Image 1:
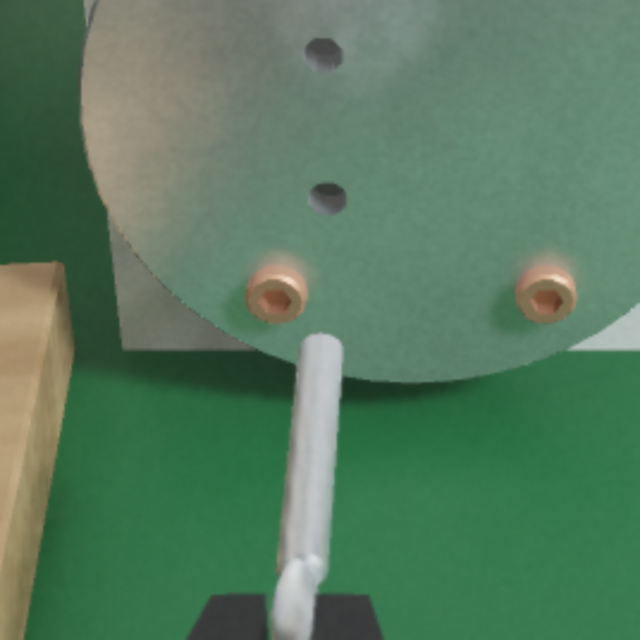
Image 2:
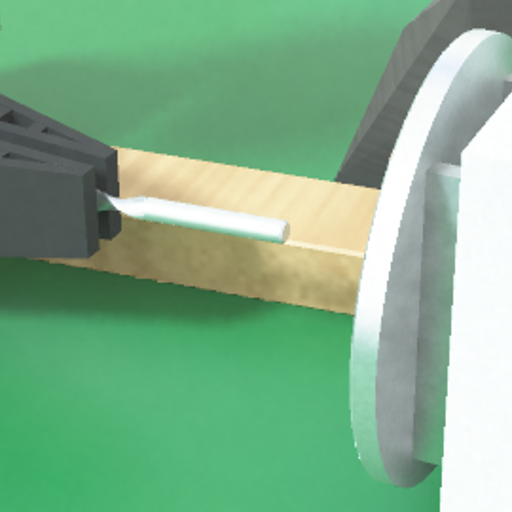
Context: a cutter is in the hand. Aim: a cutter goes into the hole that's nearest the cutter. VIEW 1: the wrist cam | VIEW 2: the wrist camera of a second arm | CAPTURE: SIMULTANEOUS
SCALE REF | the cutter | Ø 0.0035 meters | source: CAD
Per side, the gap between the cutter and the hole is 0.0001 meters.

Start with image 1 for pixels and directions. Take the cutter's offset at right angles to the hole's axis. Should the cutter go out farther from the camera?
Yes
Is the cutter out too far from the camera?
No
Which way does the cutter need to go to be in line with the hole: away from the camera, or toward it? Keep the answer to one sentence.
It needs to go away from the camera.
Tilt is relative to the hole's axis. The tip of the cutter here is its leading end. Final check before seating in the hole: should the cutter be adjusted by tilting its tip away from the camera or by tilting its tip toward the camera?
It should be adjusted by tilting its tip 3° away from the camera.
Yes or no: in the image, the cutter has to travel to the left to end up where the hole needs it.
Yes
